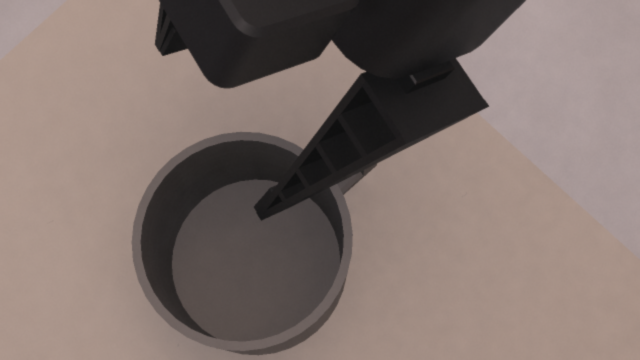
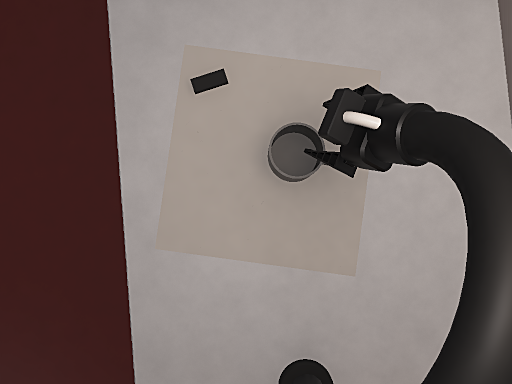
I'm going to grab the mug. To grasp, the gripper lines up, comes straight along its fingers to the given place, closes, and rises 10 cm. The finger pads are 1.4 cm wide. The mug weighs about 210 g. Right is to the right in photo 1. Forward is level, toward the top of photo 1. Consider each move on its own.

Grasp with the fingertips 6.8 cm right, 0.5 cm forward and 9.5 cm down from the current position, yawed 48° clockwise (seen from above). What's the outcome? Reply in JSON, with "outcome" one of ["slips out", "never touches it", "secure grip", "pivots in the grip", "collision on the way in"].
{"outcome": "collision on the way in"}

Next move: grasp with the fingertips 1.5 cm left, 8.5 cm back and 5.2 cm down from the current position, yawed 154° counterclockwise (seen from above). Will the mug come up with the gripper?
No.

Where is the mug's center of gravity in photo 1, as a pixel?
(261, 245)

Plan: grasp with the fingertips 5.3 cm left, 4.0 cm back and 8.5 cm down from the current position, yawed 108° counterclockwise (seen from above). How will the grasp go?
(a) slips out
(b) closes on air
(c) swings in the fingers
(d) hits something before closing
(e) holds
d

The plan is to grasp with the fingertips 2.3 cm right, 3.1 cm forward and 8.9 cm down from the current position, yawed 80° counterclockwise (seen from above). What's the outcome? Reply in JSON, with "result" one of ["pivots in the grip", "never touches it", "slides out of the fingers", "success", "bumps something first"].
{"result": "never touches it"}

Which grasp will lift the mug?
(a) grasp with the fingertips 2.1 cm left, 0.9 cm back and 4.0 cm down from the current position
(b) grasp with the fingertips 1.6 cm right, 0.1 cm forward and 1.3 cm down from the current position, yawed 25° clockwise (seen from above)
(a)
